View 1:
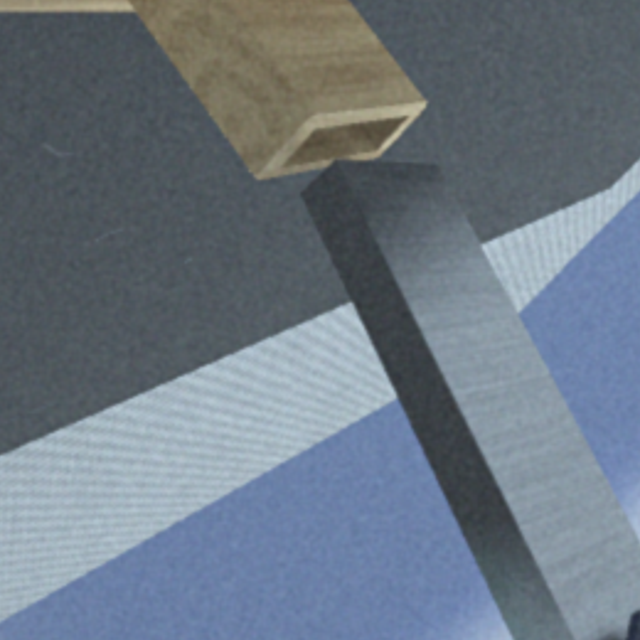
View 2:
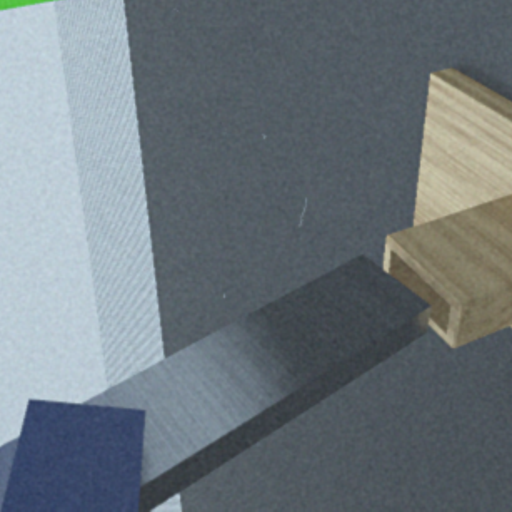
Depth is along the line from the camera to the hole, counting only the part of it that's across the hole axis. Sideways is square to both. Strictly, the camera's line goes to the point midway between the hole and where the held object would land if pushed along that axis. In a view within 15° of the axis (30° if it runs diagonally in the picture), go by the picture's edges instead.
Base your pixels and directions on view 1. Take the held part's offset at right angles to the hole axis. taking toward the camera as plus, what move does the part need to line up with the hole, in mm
+1.1 mm

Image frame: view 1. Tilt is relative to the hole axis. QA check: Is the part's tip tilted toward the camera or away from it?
The tip is tilted 8° away from the camera.

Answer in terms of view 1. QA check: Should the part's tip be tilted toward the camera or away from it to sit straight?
The tip should be tilted 8° toward the camera.

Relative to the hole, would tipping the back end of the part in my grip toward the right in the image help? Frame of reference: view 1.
Yes

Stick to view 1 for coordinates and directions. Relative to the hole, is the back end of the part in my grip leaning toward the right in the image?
No

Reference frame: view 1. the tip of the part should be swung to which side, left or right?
left
